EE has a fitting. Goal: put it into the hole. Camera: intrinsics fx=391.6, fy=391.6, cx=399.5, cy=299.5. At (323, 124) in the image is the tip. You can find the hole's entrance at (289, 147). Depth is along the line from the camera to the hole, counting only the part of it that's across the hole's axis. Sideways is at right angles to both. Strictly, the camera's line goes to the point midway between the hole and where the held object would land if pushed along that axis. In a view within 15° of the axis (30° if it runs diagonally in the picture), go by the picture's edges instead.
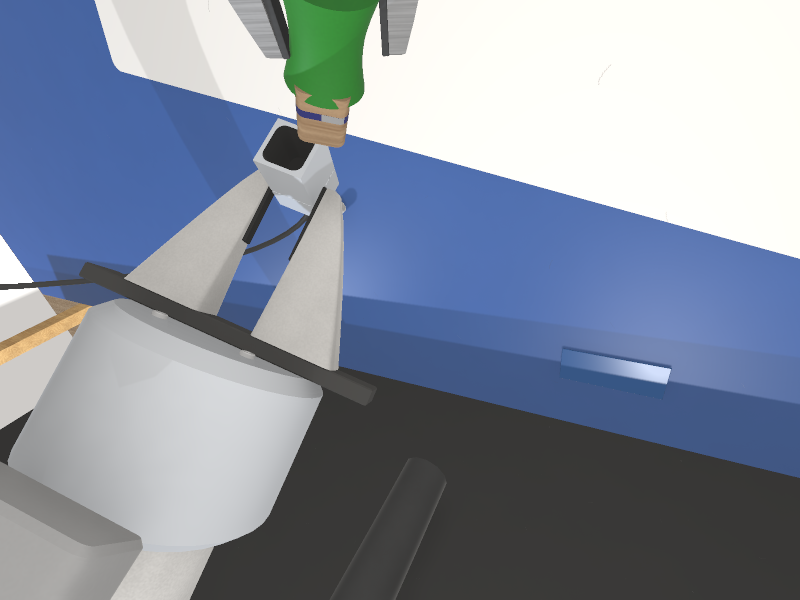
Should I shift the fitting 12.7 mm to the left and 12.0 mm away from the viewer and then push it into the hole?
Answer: Not yet. Tilt the fitting's back end 10° to the left and 10° away from the viewer, pivoting on its tip. Twist it 19° clockwise, as seen from its back end. Then make that move, and push it straight in.
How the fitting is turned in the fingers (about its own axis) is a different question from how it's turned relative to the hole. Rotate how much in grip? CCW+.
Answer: +6°
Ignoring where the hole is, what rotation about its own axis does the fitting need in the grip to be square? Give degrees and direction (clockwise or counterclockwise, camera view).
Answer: 6° counterclockwise
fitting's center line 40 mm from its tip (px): (328, 5)
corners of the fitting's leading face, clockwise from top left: (303, 100), (347, 109), (342, 148), (298, 140)
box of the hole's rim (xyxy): [258, 123, 318, 173]
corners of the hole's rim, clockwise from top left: (279, 123), (318, 137), (298, 173), (258, 157)
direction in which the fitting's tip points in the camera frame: [-0.21, 0.15, 0.96]
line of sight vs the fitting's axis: 33°
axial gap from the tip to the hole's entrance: 19.6 mm
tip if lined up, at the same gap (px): (270, 106)
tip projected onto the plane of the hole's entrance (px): (334, 164)
